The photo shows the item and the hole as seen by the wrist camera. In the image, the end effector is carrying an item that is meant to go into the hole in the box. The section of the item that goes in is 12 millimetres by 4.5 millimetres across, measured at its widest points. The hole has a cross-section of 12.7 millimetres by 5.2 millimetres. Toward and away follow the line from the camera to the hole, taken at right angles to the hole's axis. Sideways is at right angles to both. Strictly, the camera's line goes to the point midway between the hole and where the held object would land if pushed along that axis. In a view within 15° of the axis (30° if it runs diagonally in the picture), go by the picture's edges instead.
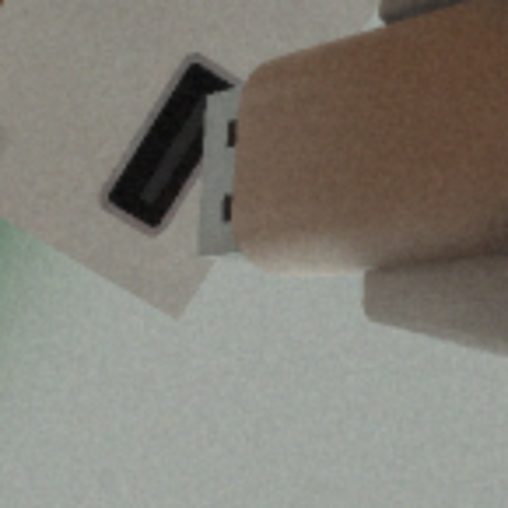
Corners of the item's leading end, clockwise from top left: (205, 94), (262, 99), (253, 262), (195, 258)
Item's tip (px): (229, 178)
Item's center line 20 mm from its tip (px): (345, 158)
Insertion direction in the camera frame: [-0.28, -0.31, 0.91]
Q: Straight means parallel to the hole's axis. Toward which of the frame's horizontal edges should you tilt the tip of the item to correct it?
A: Toward the top edge
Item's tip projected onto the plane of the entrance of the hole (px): (172, 144)
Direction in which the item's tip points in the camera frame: [-0.25, -0.01, 0.97]
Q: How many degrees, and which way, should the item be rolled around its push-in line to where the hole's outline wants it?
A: 24° clockwise.
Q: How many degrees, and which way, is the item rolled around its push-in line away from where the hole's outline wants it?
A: 24° counterclockwise.
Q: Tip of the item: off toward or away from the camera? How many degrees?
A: Away, 11°
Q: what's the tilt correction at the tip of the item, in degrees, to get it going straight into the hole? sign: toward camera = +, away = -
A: +11°
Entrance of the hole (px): (173, 145)
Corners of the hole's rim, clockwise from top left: (192, 59), (242, 91), (155, 230), (104, 199)
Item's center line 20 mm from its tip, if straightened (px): (352, 253)
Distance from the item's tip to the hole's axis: 0 mm
